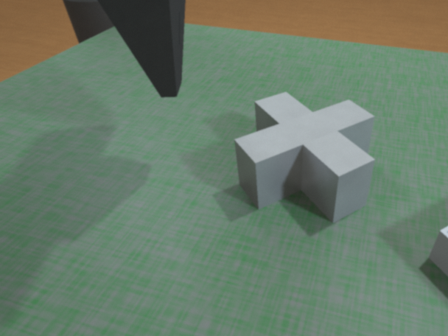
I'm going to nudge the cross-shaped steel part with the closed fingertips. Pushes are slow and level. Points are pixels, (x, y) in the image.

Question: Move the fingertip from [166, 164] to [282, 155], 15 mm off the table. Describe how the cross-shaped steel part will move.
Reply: It slides, and turns counterclockwise by about 10° (seen from above).
